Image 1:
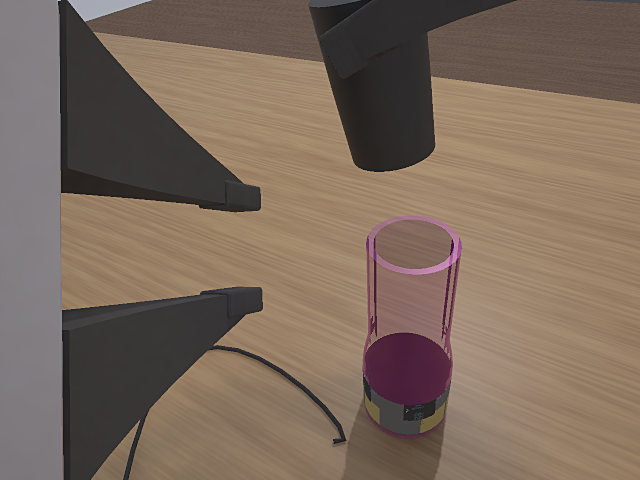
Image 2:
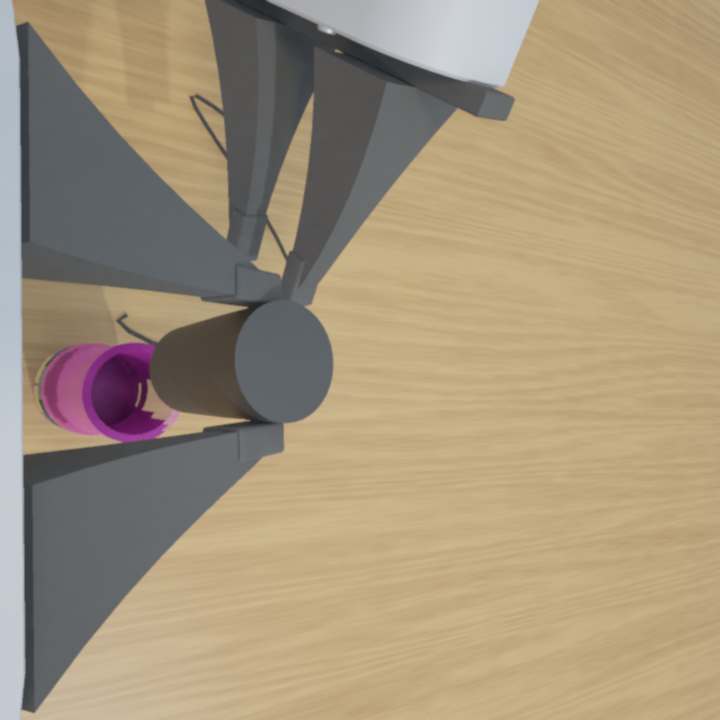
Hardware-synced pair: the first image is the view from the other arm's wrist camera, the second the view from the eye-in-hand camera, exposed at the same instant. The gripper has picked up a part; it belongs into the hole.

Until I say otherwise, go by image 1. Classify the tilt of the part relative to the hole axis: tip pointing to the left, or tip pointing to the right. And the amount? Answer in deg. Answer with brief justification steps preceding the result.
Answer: Tip at (393, 151)
20 mm back along its center line: (381, 85)
If it were straight, that would be at (394, 85)
The difference has a component of 13.1 px to the left
At about 3.69 px/mm, that's 13.1 / 3.69 = 3.6 mm
Its rear end leans asin(3.6 / 20) = 10° that way, so its tip points to the right
So: Right, 10 deg

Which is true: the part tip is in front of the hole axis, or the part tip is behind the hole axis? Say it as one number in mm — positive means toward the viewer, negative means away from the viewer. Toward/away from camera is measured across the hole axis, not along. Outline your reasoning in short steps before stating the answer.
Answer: Image 1: tip at (393, 151), hole at (413, 242)
Image 2: tip at (190, 369), hole at (135, 392)
Let g be the gap along the axis, d the offset away from image 1's camera, and s the offset to the right in image 1
s ≈ -7.4 mm
In image 1 it looks 26.9 mm out along the axis: 0.78 g + 0.62 d + 0.02 s = 26.9
In image 2 it looks -7.7 mm across the axis (down is positive): 0.89 d + 0.46 s = -7.7
Solving: g = 38.5 mm, d = -4.8 mm
So: 4.8
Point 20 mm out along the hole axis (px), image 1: (415, 194)
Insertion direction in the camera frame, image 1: [0.08, 0.78, 0.62]
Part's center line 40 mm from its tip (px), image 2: (275, 362)
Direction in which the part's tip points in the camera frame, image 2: [-0.69, 0.06, 0.72]
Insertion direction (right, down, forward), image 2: [-0.55, 0.03, 0.83]
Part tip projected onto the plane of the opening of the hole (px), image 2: (151, 370)
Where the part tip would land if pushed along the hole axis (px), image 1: (391, 250)
